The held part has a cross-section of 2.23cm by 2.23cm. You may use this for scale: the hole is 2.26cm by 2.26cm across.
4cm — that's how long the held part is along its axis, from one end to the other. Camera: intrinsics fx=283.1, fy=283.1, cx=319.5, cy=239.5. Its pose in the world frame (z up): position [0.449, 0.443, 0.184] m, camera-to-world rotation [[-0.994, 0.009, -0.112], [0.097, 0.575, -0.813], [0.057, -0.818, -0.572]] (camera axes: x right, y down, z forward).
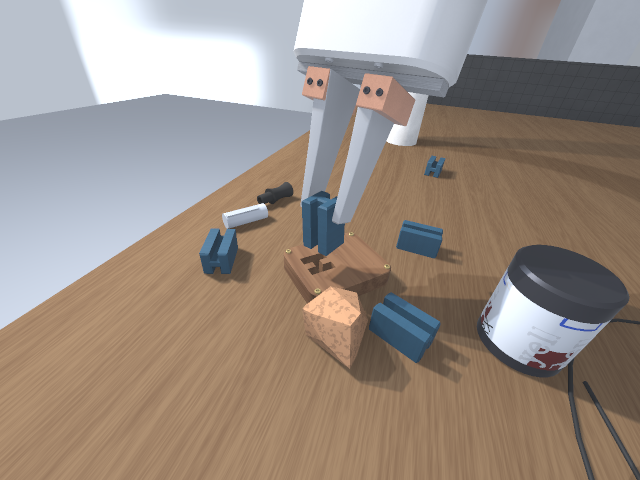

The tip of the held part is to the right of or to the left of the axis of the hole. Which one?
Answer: right
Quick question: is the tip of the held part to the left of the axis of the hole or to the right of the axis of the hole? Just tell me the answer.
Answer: right
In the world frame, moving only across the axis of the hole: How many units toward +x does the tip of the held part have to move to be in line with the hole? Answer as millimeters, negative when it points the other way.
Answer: +3
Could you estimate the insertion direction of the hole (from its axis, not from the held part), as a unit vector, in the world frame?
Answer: [0.00, 0.00, -1.00]
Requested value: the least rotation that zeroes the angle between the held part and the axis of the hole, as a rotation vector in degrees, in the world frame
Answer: [-2, -3, 0]
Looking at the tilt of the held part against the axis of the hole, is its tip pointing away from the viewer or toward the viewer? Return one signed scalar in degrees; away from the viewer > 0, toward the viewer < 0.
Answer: -2
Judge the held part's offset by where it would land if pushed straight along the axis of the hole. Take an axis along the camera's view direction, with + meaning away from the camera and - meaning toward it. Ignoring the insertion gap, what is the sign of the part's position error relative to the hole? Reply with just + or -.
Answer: -
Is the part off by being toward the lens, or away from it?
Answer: Toward the lens, 7 mm.
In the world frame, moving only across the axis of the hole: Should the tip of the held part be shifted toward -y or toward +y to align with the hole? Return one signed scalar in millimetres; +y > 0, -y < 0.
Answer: -8
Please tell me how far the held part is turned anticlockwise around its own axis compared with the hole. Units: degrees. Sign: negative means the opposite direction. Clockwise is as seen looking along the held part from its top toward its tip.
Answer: +23
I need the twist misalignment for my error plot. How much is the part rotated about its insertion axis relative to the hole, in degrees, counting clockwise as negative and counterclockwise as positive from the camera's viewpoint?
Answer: 23°
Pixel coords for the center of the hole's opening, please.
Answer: (317,263)
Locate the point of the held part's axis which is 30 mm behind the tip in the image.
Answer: (323,211)
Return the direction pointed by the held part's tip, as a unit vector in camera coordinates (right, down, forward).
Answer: [0.00, 0.84, 0.55]
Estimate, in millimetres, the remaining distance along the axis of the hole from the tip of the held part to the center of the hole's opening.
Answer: 24 mm
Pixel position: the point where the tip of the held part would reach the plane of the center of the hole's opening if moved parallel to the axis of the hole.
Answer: (321,268)
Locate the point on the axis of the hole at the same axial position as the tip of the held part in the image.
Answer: (319,239)
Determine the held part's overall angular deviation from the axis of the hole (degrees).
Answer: 4°
